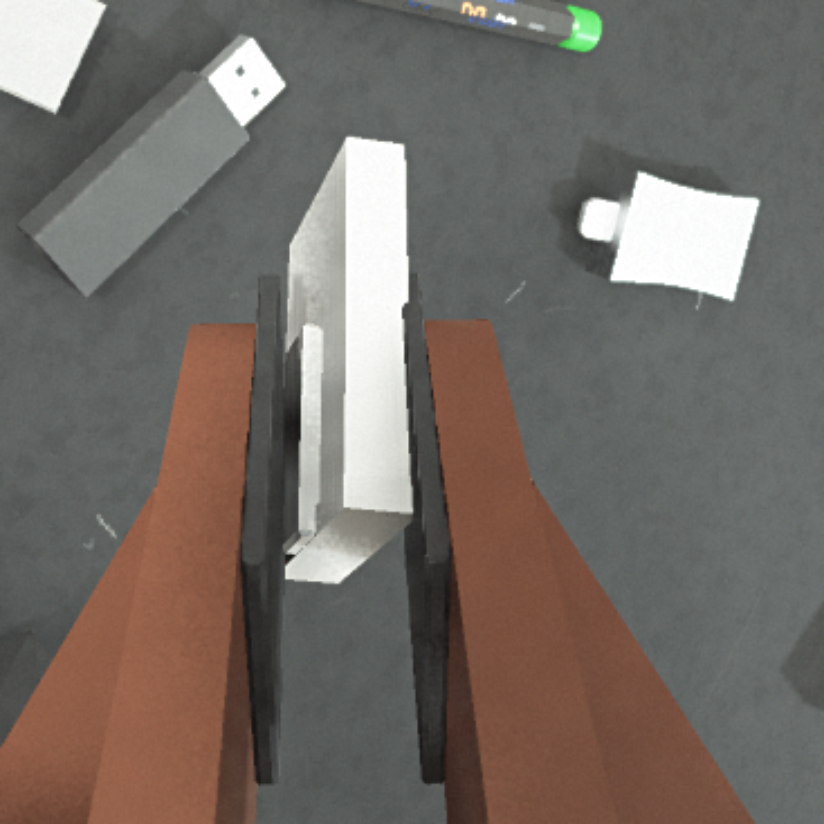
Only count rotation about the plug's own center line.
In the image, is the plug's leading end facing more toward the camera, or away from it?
away
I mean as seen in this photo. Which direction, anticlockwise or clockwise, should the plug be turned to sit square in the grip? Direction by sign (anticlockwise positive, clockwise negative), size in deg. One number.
15.2
